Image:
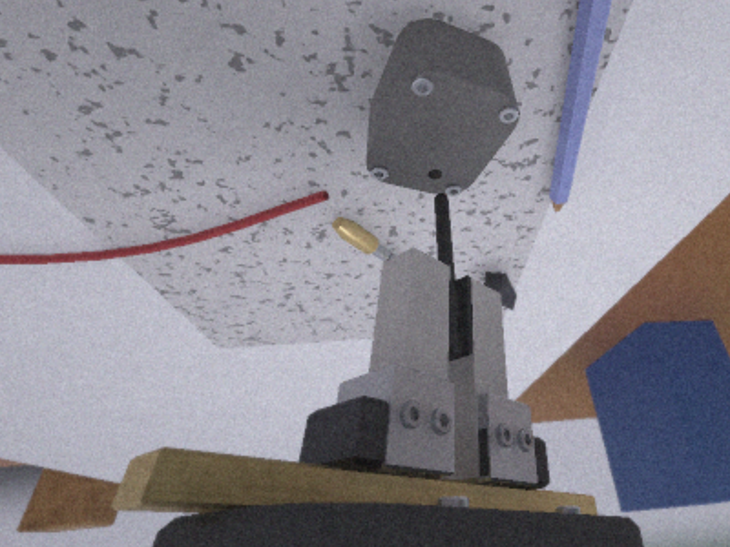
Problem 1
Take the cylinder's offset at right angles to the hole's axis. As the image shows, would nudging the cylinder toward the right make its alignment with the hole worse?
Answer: Yes
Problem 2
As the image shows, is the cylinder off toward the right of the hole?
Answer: Yes
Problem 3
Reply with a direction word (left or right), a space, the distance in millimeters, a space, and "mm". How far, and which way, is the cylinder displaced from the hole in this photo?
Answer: right 1.4 mm
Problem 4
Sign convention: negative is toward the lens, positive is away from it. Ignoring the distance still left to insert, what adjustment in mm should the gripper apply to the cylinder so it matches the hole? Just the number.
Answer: 2.7
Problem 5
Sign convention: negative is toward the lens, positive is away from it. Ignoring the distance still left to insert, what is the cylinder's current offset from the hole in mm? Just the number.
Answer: -2.7
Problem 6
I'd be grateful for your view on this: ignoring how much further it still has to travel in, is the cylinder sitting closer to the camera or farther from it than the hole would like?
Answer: closer
